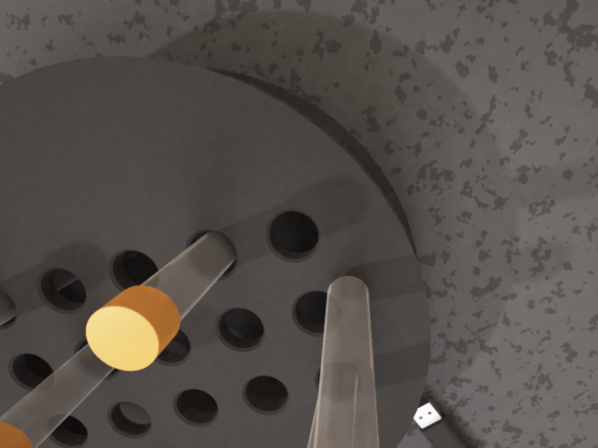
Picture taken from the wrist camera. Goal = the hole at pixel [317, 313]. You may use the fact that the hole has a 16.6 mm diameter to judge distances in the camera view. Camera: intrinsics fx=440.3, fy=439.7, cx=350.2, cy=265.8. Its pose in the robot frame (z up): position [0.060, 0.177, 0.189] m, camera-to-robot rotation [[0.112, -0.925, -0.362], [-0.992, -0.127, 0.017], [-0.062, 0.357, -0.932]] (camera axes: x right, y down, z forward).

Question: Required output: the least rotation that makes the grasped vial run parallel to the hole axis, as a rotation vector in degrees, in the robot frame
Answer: [-4, 6, 0]
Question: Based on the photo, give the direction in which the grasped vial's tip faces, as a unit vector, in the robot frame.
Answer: [0.11, 0.07, -0.99]
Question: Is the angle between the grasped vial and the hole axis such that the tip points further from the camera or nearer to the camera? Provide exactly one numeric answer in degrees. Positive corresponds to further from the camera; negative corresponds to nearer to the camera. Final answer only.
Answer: -6.0
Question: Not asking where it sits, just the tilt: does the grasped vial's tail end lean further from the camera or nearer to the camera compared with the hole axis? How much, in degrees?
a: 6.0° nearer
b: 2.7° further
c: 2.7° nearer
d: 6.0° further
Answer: d
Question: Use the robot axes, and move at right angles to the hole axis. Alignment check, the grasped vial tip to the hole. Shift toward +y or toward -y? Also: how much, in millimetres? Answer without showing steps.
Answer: 9.7 mm +y
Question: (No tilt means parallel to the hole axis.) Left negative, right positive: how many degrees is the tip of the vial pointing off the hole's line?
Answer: -4.9°
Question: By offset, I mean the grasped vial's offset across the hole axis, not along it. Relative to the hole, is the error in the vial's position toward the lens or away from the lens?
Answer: Toward the lens
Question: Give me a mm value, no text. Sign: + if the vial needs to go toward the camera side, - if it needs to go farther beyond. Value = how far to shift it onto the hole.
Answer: -12.5
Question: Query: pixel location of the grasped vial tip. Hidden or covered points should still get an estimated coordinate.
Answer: (348, 292)
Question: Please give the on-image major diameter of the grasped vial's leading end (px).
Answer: 37
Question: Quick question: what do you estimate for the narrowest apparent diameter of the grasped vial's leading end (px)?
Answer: 31
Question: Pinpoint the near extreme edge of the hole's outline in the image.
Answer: (322, 293)
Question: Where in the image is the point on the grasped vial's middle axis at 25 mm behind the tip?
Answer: (347, 338)
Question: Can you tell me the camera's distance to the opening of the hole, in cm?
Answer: 15.6 cm
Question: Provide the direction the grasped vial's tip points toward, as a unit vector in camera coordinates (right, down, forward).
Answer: [0.00, -0.47, 0.88]
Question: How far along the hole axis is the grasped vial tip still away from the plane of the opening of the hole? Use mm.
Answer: 3.9 mm
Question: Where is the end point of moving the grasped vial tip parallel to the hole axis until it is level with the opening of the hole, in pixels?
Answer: (348, 287)
